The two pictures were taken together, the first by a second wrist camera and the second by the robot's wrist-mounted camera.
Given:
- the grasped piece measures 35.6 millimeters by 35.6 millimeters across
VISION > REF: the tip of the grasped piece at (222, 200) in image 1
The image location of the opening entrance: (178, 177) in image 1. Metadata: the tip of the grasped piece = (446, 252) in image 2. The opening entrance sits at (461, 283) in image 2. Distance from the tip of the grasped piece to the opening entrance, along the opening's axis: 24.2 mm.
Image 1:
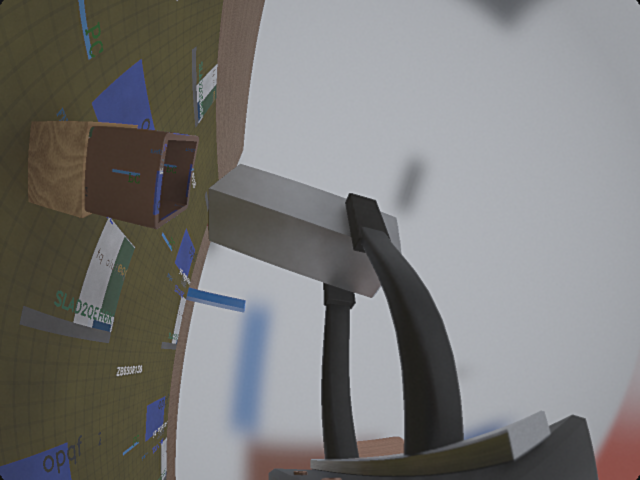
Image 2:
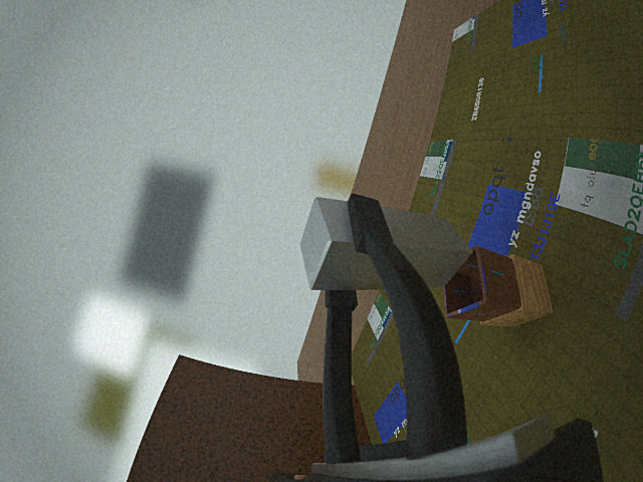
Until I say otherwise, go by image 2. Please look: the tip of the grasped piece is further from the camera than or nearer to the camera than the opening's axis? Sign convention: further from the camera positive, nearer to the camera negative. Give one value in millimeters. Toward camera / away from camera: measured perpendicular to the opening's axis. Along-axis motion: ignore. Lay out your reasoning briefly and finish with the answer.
Image 2: tip at (446, 252), opening at (461, 283)
Image 1: tip at (222, 200), opening at (178, 177)
Let g be the gap along the axis, d the offset away from image 2's camera, and s the offset downward in image 2
s ≈ -19.7 mm
In image 2 it looks 15.7 mm out along the axis: 0.72 g + 0.69 d + 0.05 s = 15.7
In image 1 it looks 8.4 mm across the axis (down is positive): -0.93 d - 0.37 s = 8.4
Solving: g = 24.3 mm, d = -1.2 mm
Answer: -1.2
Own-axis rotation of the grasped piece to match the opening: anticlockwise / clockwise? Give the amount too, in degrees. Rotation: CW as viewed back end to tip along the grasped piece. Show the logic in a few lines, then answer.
Across its tip, its midline runs from (435, 267) to (459, 235)
Matched to the opening, that would run from (432, 261) to (462, 242)
So it's rolled about 20° anticlockwise
Answer: Clockwise, 20°
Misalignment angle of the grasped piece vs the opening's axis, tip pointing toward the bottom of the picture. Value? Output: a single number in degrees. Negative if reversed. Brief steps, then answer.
Tip at (446, 252)
50 mm back along its center line: (393, 248)
If it were straight, that would be at (388, 235)
The difference has a component of 11.6 px toward the bottom of the picture
At about 1.58 px/mm, that's 11.6 / 1.58 = 7.3 mm
Its back end leans asin(7.3 / 50) = 8° that way, so its tip points toward the top of the picture
Answer: -8
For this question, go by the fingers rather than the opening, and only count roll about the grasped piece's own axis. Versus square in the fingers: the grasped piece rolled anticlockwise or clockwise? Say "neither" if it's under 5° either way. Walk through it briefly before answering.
Across its tip, its midline runs from (435, 267) to (459, 235)
Square in the fingers, that would run from (435, 267) to (459, 235)
So it's rolled about 0°
Answer: neither
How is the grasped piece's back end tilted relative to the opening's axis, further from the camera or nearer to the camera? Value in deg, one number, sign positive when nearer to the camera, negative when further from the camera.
10
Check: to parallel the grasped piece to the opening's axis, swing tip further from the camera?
No
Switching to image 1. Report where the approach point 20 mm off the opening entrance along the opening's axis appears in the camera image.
(211, 183)
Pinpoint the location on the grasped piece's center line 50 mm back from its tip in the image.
(301, 227)
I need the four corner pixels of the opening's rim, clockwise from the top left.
(168, 139), (197, 141), (186, 204), (158, 223)
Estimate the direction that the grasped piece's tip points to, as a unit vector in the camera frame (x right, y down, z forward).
[-0.94, -0.33, -0.03]
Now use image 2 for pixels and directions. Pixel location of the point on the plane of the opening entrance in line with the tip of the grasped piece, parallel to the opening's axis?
(468, 258)
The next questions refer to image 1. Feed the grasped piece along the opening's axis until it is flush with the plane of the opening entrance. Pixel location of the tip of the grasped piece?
(186, 192)
